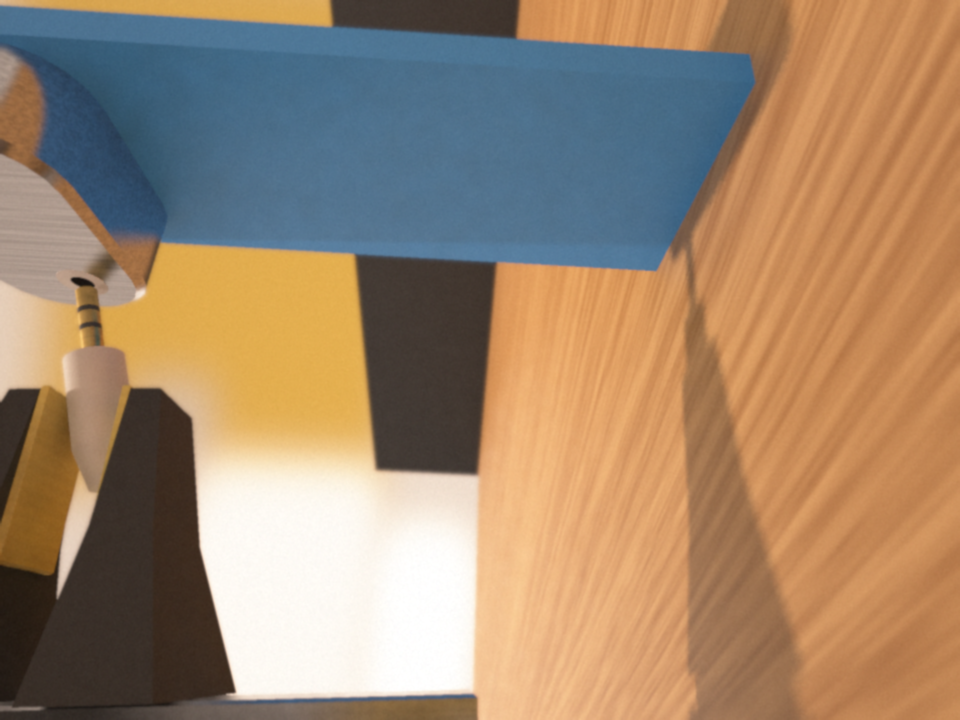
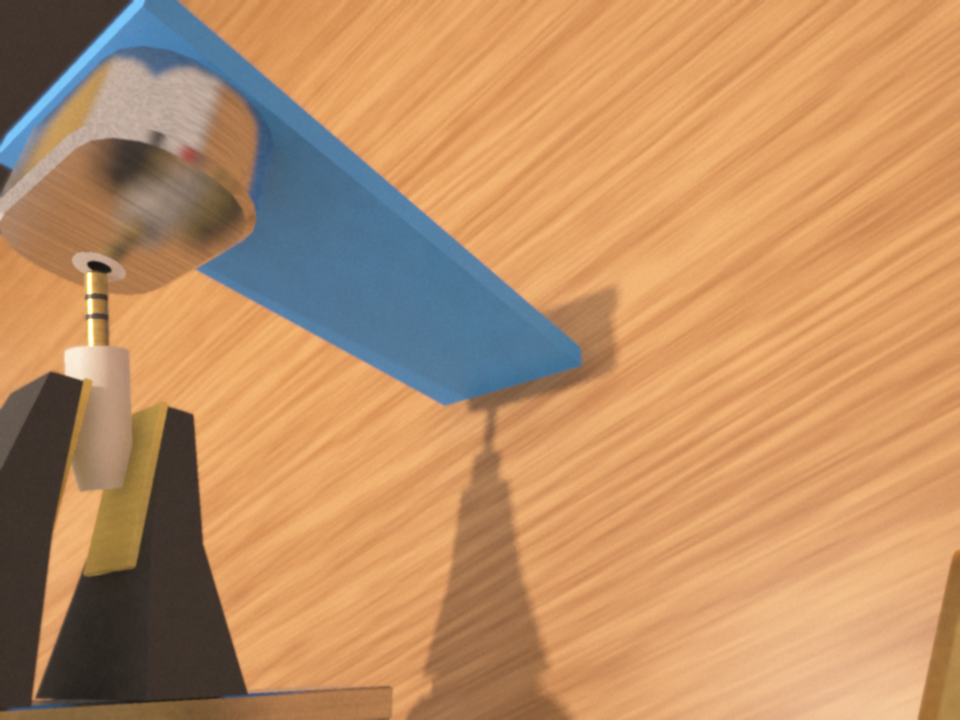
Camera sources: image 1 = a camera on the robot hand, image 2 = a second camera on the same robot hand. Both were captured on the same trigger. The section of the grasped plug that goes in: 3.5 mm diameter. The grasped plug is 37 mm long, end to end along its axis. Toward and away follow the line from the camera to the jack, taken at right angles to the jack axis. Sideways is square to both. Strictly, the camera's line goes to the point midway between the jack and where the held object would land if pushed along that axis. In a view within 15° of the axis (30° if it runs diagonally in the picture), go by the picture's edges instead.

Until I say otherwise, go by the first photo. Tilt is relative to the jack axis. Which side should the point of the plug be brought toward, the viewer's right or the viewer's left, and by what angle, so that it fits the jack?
The viewer's right, 19.3°
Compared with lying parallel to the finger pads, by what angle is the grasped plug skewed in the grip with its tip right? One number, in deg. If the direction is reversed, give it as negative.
-16.5
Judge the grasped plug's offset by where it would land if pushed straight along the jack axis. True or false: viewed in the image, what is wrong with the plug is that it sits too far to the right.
True
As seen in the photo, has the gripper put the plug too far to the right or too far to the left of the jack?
It has put it too far to the right.
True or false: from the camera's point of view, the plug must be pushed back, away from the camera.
False
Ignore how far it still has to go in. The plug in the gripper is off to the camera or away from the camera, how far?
Away from the camera, 0.9 mm.
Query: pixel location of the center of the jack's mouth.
x=82, y=282
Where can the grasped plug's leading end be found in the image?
x=86, y=288
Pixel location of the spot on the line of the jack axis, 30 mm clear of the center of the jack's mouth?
x=24, y=442
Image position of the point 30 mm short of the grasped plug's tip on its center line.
x=105, y=444
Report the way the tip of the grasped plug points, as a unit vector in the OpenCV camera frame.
[-0.30, -0.90, 0.32]
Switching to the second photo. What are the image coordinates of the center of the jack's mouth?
x=99, y=267
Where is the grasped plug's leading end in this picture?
x=96, y=272
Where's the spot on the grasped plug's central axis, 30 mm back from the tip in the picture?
x=100, y=445
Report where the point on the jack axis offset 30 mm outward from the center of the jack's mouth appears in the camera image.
x=40, y=428
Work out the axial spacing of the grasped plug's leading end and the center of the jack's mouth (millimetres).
0.6 mm
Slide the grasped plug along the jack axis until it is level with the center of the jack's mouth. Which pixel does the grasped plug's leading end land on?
x=97, y=270
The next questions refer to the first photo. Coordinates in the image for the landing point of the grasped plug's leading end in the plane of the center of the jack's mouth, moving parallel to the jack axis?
x=87, y=286
